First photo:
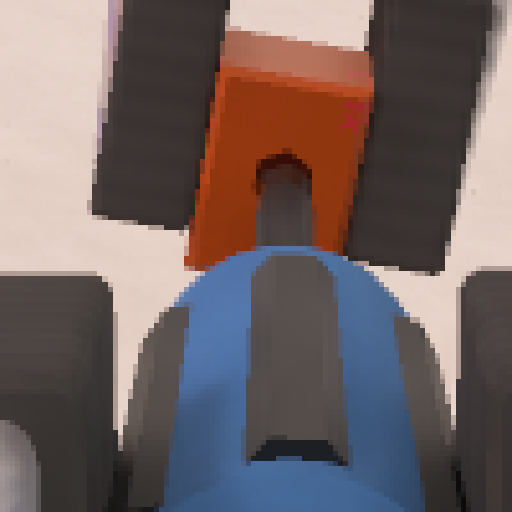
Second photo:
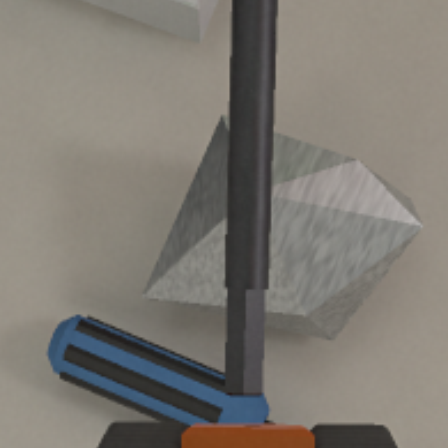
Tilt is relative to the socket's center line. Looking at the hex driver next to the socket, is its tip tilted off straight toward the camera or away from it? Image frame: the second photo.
Its tip is tilted off away from the camera.
